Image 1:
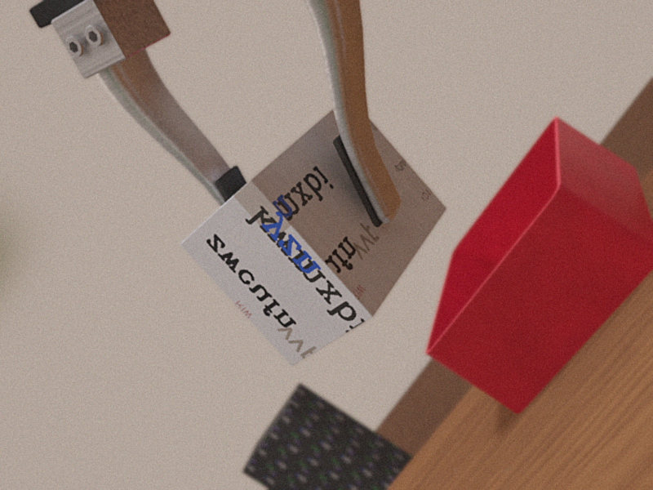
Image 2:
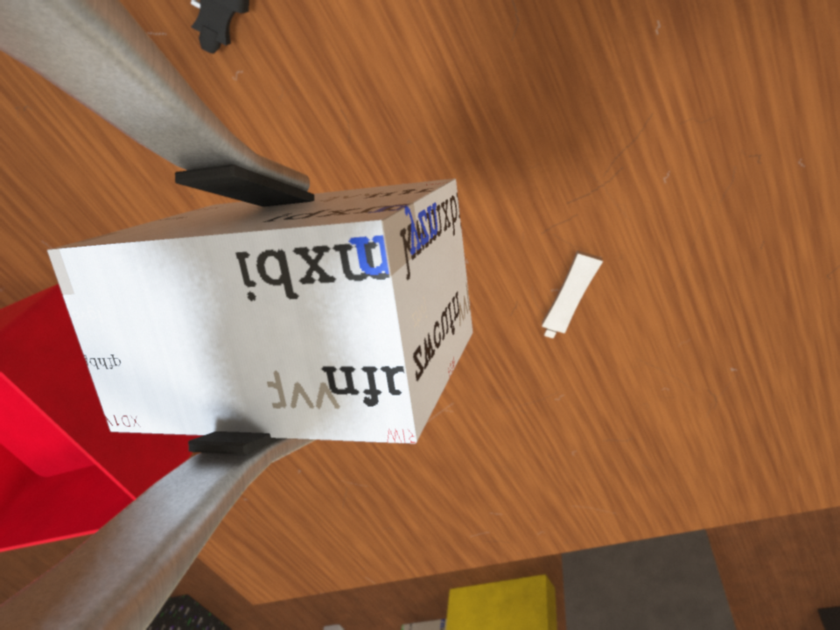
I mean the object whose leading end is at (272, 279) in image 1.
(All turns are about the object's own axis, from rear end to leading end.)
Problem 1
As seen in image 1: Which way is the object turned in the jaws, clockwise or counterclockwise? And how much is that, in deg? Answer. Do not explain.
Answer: 18° counterclockwise

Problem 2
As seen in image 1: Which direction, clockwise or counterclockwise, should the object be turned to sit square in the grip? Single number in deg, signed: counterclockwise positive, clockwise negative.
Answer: -18

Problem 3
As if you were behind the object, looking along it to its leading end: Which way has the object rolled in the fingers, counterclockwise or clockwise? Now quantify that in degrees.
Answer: 18° clockwise

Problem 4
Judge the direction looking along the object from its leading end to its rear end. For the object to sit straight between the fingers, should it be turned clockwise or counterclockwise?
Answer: Clockwise
